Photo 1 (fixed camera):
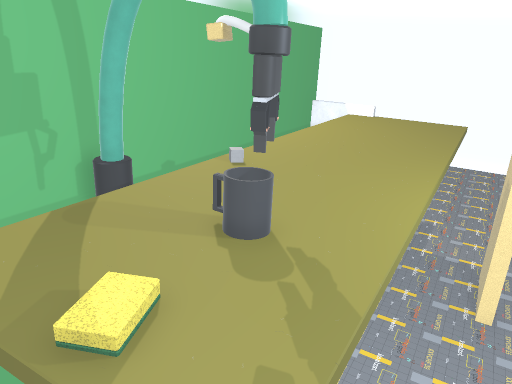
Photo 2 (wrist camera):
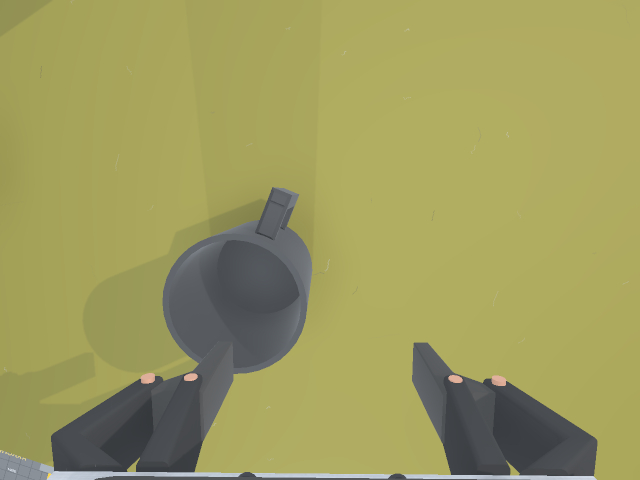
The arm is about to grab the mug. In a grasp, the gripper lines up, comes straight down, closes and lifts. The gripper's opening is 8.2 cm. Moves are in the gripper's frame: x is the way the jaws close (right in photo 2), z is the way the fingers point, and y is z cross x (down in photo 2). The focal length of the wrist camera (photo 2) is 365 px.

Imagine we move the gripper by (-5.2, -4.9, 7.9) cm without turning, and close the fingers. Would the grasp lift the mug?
Yes

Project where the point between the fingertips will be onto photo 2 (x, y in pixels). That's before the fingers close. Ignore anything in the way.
(243, 235)

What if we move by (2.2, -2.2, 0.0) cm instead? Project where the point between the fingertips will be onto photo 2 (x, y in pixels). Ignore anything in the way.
(371, 315)

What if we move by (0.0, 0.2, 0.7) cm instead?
(322, 358)

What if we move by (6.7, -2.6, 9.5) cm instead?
(417, 264)

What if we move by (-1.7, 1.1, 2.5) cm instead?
(289, 359)

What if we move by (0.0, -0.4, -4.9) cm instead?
(322, 421)

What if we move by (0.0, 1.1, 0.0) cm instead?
(322, 384)

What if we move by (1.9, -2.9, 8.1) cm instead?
(352, 264)

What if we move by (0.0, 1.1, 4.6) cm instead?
(322, 343)
